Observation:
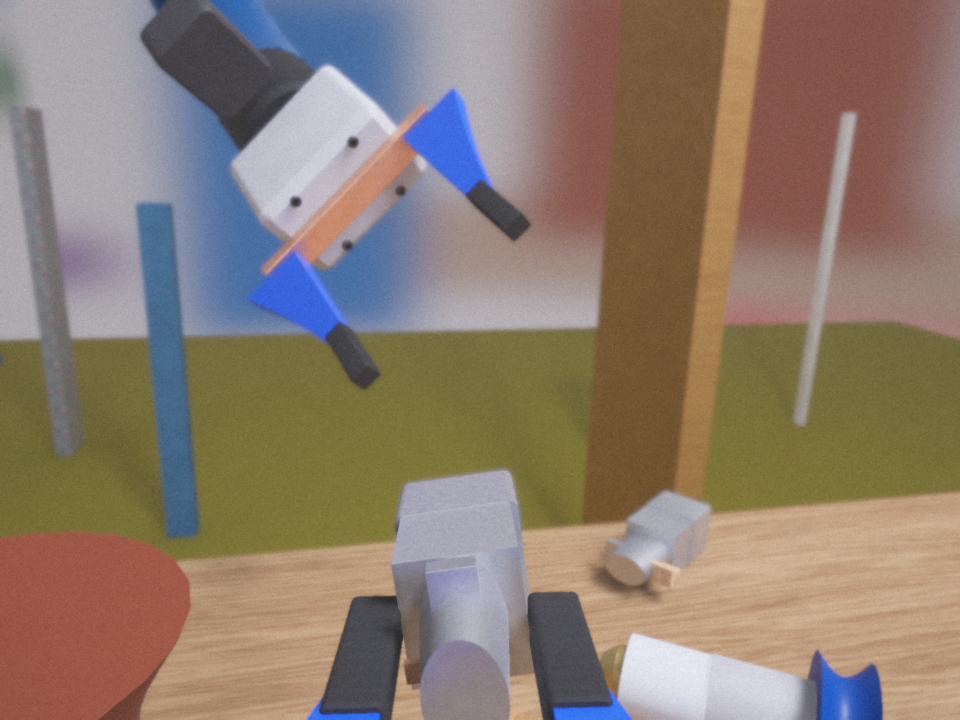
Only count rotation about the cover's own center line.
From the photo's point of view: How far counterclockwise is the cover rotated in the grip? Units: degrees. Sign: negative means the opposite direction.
+7
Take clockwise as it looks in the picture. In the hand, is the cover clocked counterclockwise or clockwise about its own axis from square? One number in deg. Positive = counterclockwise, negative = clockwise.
+7
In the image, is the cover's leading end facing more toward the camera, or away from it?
away
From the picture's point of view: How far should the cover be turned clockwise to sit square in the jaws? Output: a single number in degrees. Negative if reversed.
+7
